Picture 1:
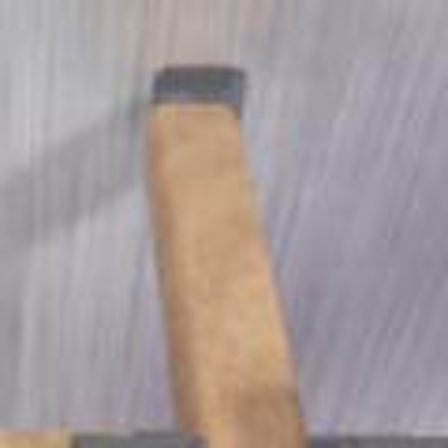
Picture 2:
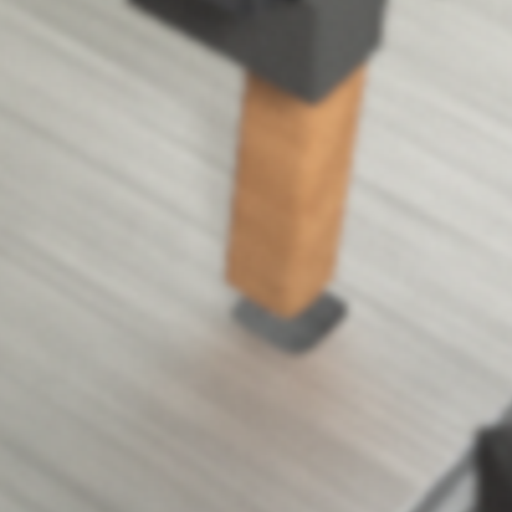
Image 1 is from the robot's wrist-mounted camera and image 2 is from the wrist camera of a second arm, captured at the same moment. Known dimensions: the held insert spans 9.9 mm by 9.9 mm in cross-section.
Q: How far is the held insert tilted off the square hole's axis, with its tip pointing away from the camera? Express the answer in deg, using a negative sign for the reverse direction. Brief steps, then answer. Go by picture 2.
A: If it were straight, the held insert would be seen about 44° from end-on
It's seen about 44° from end-on
Its tail end leans 44 - 44 = 0°
=> 0
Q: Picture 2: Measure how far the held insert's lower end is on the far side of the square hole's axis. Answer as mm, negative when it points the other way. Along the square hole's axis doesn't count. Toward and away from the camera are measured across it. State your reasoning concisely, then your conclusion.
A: Picture 2: tip at (279, 278), square hole at (289, 311)
Picture 1: tip at (186, 132), square hole at (197, 100)
Let g be the gap along the axis, d the offset away from picture 2's camera, and s the offset to the right in picture 2
s ≈ -1.7 mm
In picture 2 it looks 3.4 mm out along the axis: 0.68 g + 0.73 d = 3.4
In picture 1 it looks -1.9 mm across the axis (right is positive): -0.96 d - 0.29 s = -1.9
Solving: g = 2.3 mm, d = 2.5 mm
=> 2.5
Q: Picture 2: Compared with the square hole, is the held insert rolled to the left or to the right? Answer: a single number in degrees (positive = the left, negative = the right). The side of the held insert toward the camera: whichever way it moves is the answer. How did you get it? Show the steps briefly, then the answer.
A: Across its tip, its midline runs from (247, 260) to (311, 297)
Matched to the square hole, that would run from (247, 260) to (311, 297)
So it's rolled about 0°
=> 0
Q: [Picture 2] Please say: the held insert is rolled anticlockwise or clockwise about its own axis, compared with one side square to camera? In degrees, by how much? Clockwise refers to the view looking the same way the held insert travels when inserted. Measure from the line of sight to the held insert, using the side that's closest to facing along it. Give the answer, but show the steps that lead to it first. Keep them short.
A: Across its tip, its midline runs from (247, 260) to (311, 297)
Square to the camera, that would run from (239, 274) to (318, 283)
So it's rolled about 31° clockwise
=> Clockwise, 31°
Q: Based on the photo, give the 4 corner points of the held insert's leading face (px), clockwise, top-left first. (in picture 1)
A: (151, 103), (230, 105), (220, 159), (144, 158)
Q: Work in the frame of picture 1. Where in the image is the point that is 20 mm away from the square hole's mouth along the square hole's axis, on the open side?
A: (225, 244)
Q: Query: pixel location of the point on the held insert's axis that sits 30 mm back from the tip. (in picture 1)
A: (228, 372)
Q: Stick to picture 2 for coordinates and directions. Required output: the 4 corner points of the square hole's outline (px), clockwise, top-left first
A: (222, 315), (279, 261), (357, 307), (300, 362)
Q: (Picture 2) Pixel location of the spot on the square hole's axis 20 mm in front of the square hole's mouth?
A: (307, 181)
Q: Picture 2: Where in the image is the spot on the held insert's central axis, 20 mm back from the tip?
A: (296, 146)
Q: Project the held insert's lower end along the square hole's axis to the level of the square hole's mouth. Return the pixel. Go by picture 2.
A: (277, 293)
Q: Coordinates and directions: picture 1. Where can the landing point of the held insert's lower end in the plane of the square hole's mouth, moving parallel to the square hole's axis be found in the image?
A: (184, 117)
